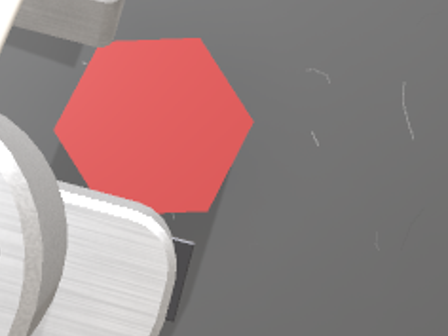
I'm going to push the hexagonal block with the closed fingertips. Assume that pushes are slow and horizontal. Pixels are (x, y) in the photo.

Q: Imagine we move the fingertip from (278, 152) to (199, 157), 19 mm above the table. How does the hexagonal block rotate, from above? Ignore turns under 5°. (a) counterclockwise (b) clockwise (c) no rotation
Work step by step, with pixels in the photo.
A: In the photo, it goes mostly left.
The center of mass is at (153, 127).
The push's line passes below the center of mass.
Pushing left, below the center of mass, turns it clockwise.
Answer: b
